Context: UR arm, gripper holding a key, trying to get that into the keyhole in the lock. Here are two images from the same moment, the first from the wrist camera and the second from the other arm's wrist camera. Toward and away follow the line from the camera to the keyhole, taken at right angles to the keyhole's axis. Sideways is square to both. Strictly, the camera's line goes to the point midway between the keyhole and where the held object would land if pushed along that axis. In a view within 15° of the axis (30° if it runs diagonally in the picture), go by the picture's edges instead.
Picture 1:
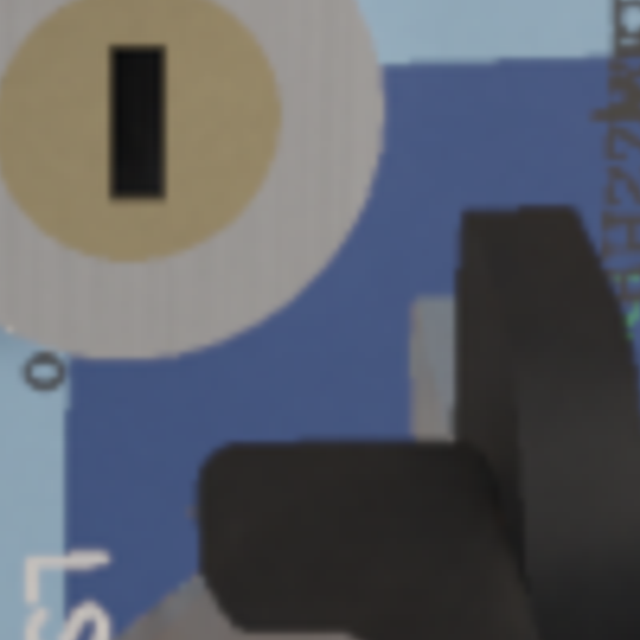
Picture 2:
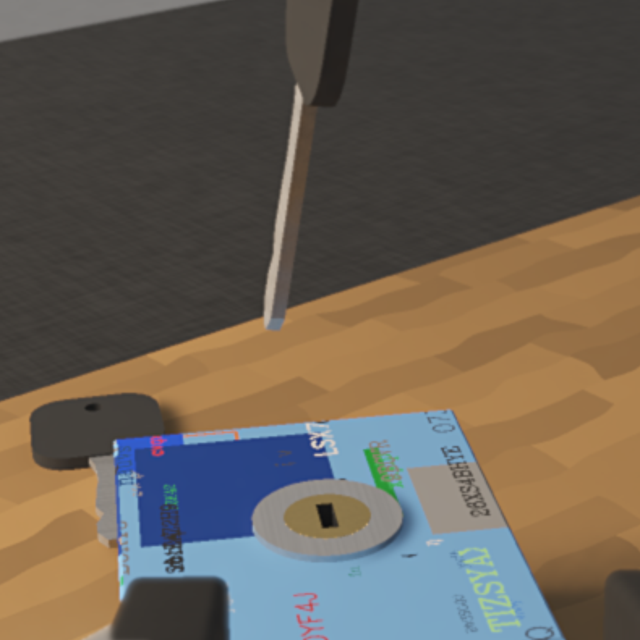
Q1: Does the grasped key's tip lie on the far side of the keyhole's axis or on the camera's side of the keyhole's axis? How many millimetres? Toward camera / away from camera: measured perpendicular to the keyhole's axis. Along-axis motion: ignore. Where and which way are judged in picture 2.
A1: 0.4 mm to the camera's side

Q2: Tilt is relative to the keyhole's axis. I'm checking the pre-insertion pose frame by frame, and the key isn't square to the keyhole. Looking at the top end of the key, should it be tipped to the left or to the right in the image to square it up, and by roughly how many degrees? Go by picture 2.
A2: To the left, about 10°

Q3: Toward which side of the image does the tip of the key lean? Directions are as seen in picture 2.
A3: Left

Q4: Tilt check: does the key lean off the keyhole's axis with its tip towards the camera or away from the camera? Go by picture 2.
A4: Away

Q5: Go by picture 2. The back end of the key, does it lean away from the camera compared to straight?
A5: No

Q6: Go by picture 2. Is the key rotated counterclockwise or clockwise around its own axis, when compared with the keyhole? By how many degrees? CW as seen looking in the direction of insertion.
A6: 1° counterclockwise

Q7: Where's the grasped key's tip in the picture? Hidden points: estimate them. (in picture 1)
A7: (436, 364)

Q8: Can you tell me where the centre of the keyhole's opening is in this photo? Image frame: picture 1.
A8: (137, 123)

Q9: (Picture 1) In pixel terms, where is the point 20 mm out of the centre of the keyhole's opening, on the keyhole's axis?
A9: (217, 278)

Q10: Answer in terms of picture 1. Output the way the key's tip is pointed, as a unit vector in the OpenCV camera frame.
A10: [-0.01, -0.20, 0.98]

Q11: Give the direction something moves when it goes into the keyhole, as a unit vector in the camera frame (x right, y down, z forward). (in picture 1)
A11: [-0.17, -0.31, 0.93]

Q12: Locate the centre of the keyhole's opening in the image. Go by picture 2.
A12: (327, 515)

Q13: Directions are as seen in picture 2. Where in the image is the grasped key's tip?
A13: (271, 326)

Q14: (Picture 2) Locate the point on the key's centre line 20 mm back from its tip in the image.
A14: (292, 185)

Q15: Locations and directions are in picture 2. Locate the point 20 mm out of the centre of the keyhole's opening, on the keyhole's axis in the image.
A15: (323, 387)

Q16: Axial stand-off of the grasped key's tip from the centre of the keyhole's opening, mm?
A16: 29.4 mm

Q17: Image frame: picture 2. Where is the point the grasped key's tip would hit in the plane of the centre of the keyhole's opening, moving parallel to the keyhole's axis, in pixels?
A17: (281, 519)

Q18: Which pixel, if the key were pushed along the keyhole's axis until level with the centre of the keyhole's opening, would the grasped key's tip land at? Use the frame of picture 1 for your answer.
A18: (287, 125)

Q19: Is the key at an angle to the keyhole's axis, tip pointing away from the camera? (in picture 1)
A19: Yes

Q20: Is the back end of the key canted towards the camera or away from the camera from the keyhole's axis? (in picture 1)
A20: Towards
